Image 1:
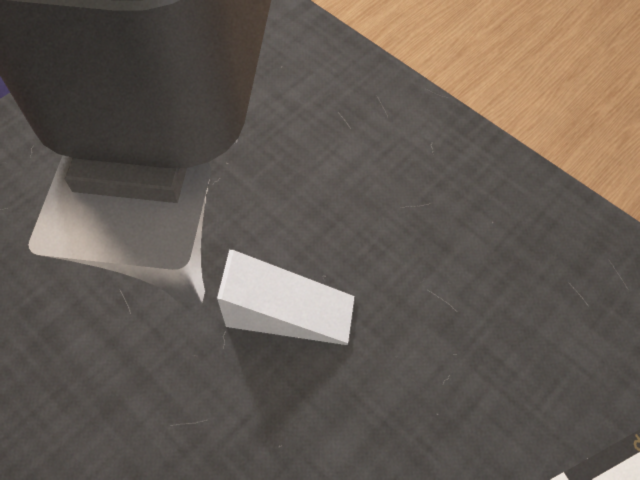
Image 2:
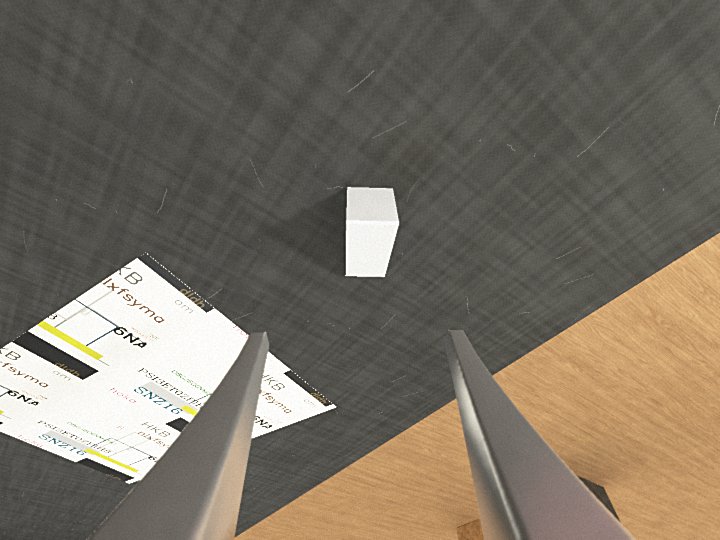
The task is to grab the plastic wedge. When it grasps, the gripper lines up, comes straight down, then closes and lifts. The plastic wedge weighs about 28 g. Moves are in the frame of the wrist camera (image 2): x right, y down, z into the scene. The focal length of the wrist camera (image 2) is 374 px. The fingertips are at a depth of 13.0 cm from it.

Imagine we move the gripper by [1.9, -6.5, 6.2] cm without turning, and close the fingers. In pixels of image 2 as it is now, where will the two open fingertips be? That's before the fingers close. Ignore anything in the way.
[333, 189] and [454, 188]

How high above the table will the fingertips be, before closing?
1.5 cm

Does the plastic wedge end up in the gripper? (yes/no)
no

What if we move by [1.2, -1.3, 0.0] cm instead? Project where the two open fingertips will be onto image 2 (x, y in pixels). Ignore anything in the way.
[303, 300] and [481, 298]

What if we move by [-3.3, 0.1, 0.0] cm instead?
[173, 341] and [352, 339]
